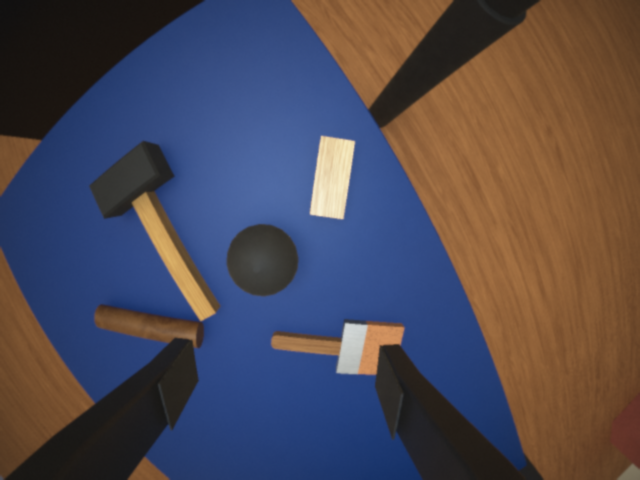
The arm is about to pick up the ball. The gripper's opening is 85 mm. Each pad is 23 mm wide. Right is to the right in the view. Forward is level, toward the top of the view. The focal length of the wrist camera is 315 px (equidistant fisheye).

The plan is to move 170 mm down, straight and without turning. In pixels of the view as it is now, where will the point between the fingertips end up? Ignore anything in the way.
(297, 271)

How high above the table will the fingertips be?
42 mm

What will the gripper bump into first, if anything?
The ball

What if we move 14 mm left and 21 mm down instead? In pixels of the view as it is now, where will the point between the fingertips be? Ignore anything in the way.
(261, 345)

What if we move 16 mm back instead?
(286, 395)
